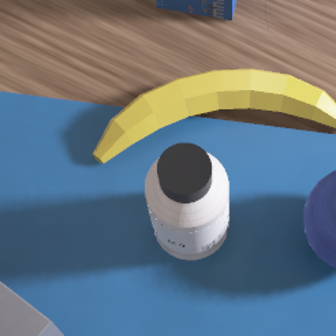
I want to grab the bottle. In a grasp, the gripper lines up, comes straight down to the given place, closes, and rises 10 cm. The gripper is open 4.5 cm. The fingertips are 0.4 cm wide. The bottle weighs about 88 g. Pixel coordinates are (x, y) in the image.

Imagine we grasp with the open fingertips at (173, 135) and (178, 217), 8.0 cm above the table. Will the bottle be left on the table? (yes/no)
no
